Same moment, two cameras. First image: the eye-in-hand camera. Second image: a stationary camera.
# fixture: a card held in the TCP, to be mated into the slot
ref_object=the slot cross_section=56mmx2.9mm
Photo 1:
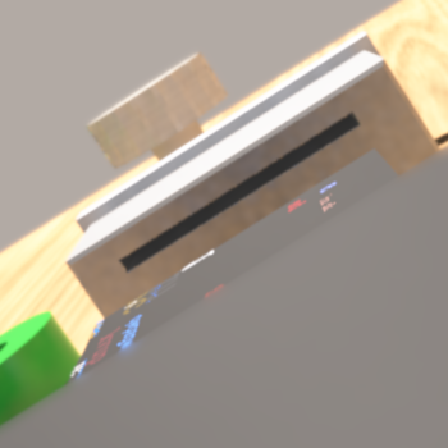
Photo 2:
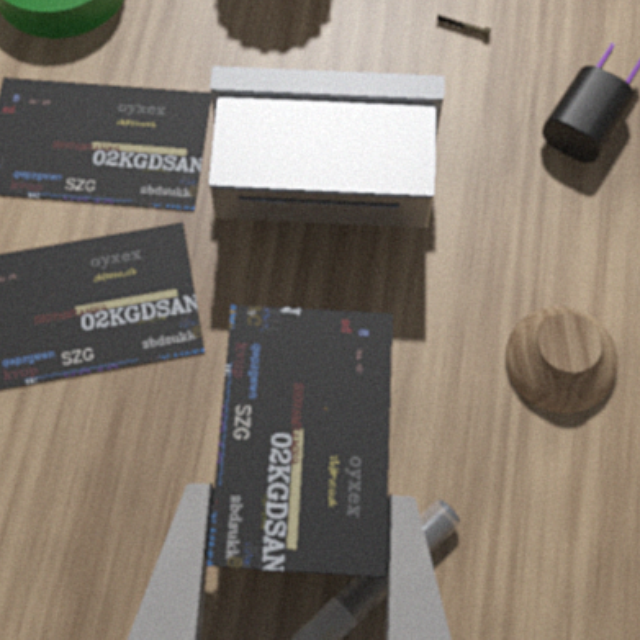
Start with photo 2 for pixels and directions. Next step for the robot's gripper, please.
It's lined up and straight, so push it straight in.
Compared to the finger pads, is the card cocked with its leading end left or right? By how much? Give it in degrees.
0 degrees
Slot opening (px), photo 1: [238, 193]
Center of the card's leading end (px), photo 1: [235, 239]
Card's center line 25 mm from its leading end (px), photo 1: [232, 278]
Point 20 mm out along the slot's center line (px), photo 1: [237, 212]
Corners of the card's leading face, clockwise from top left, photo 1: [103, 318], [366, 152], [369, 157], [106, 323]
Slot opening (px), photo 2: [318, 201]
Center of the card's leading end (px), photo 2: [311, 309]
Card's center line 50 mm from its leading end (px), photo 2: [303, 455]
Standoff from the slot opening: 40.8 mm
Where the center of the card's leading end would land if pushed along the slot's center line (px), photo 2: [318, 201]
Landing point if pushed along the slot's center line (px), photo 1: [237, 193]
